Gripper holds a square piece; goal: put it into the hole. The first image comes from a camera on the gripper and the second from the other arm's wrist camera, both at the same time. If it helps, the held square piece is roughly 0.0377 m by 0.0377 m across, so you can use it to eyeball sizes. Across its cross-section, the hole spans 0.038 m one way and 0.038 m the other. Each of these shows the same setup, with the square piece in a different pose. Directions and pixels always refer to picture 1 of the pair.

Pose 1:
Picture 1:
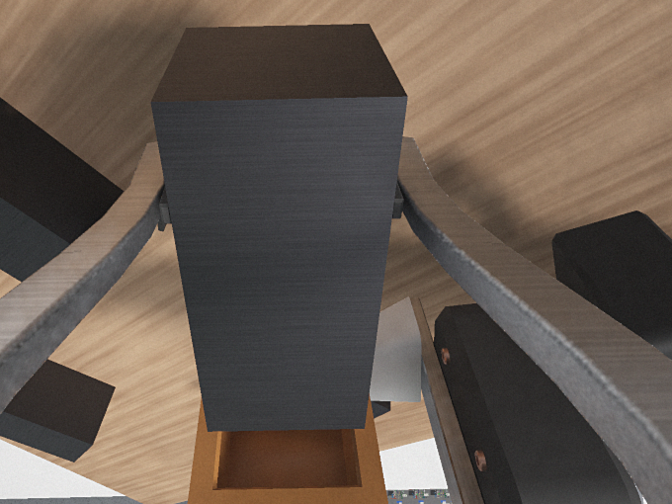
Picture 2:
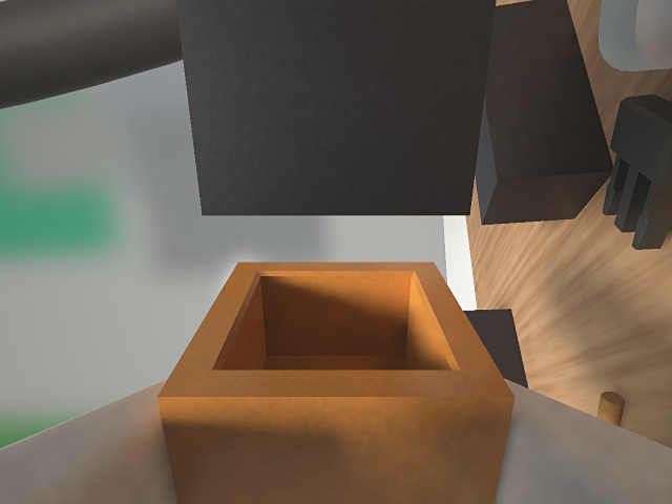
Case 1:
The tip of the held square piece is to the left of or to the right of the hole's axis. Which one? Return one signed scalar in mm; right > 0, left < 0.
0.0

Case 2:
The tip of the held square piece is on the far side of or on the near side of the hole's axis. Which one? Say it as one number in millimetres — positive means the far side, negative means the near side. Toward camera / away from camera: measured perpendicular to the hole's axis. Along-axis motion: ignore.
0.0

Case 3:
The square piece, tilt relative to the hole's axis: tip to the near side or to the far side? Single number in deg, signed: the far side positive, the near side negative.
0
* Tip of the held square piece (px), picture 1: (284, 365)
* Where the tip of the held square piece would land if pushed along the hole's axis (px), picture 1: (285, 420)

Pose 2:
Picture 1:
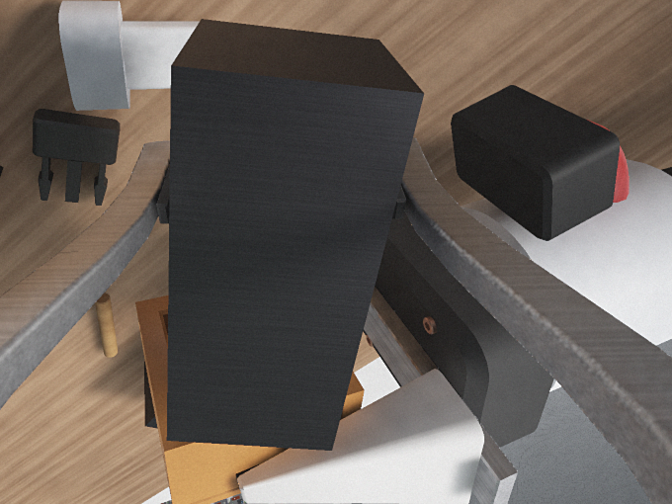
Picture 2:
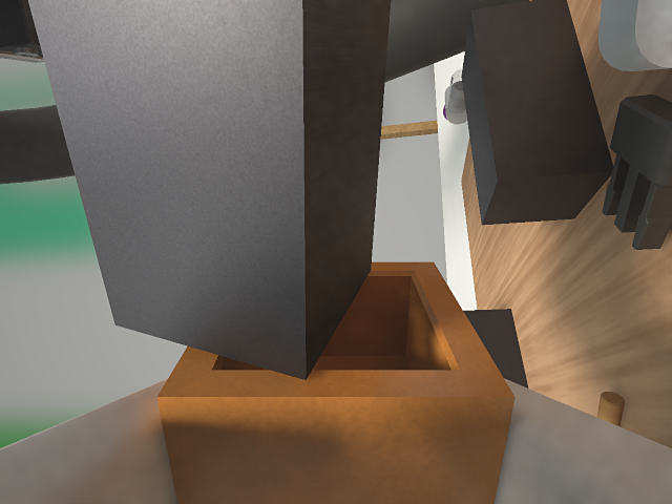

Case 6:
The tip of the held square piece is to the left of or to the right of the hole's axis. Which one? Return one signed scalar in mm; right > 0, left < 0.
3.3

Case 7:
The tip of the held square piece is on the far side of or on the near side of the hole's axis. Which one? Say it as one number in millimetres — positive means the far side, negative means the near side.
-15.7

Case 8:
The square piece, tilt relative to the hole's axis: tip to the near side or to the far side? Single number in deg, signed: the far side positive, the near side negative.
-3
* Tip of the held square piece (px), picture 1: (252, 380)
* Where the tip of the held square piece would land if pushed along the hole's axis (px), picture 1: (252, 387)

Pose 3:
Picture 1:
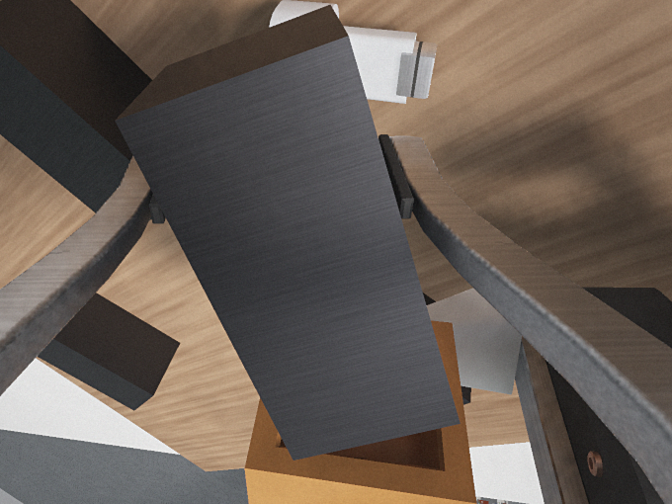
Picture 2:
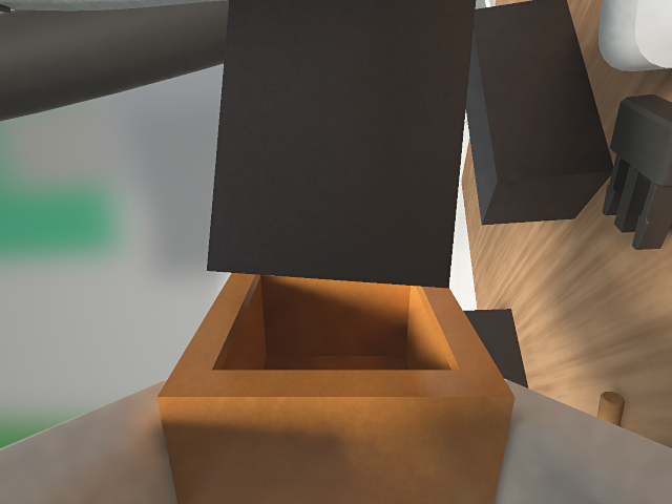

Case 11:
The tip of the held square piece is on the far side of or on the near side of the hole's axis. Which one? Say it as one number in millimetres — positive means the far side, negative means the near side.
-3.7

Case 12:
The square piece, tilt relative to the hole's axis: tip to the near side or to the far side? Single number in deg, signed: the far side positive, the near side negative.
-4
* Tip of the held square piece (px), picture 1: (363, 377)
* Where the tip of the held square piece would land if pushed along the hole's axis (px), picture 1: (361, 398)

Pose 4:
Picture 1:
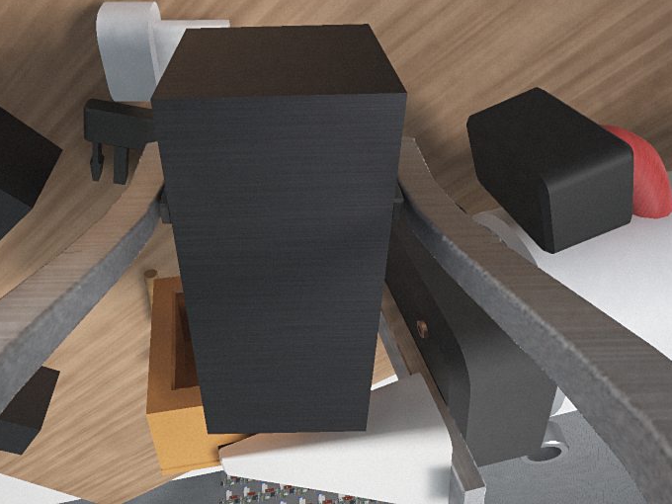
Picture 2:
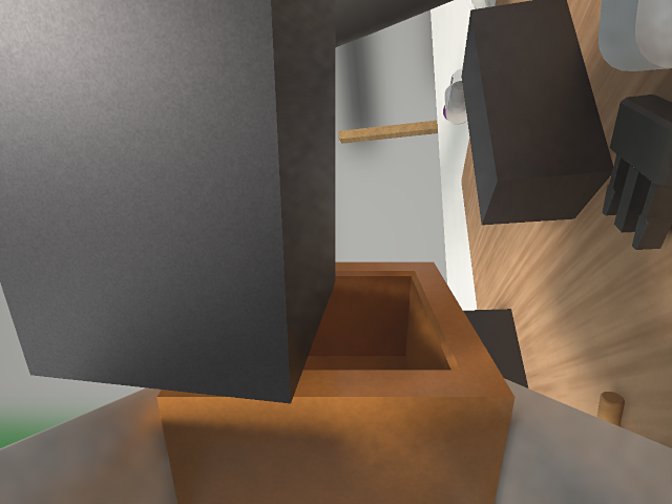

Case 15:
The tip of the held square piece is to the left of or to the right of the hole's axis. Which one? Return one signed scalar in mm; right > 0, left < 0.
12.7

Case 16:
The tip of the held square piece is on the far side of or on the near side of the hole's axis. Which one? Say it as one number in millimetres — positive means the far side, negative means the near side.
-20.6

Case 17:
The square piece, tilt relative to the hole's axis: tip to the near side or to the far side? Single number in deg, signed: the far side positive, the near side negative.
0
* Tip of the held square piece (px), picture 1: (285, 368)
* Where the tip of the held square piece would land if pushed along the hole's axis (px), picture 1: (285, 378)
